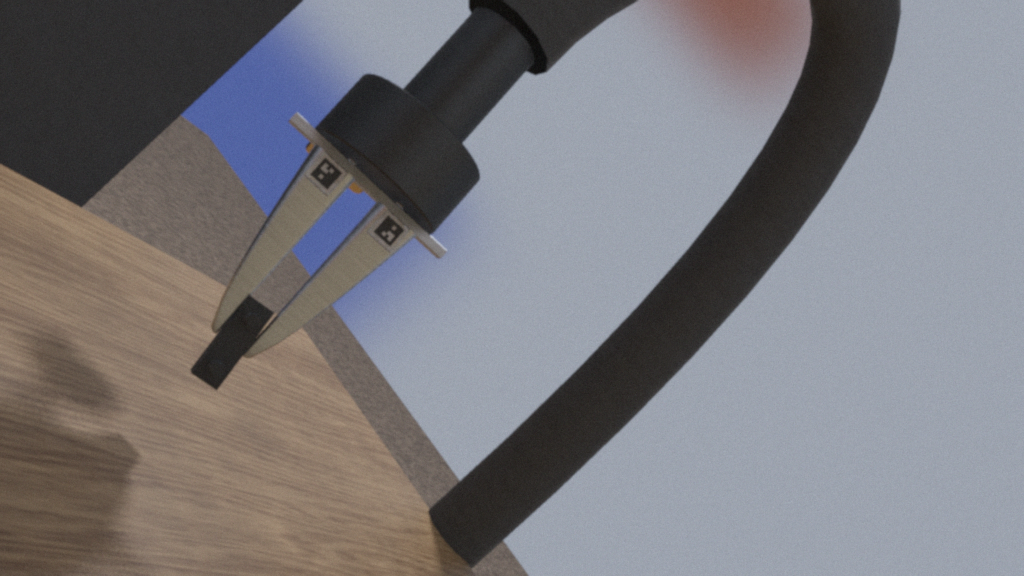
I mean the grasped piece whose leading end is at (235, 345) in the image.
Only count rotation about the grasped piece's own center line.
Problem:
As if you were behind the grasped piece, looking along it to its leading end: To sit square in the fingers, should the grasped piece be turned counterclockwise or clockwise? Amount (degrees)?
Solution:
Counterclockwise, 5 degrees
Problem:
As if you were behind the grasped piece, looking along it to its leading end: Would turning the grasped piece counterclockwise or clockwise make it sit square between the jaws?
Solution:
Counterclockwise
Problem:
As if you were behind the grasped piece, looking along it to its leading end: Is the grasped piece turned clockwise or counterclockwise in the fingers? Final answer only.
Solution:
Clockwise
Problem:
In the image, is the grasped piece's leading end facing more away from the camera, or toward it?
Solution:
Toward
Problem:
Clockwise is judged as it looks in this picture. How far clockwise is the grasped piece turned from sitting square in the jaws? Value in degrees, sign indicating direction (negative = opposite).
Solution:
-5
